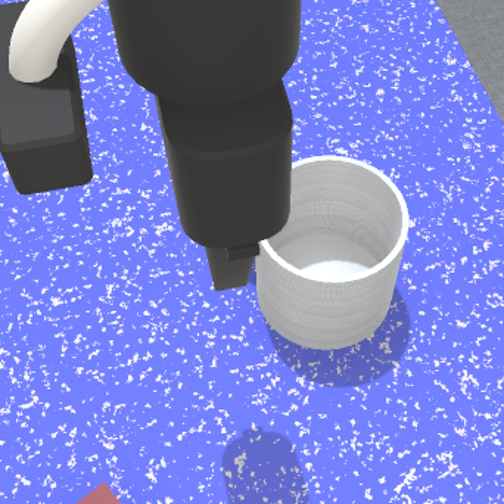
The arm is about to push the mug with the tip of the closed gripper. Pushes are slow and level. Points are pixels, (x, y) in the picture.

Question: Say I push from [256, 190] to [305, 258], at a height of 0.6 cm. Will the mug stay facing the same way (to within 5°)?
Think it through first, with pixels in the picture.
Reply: In the picture, it goes mostly down.
The center of mass is at [318, 257]. Projected to the push's height, it's at [316, 280].
The push's line passes through the center of mass.
Pushing down, through the center of mass, slides it with almost no turn.
Answer: Yes
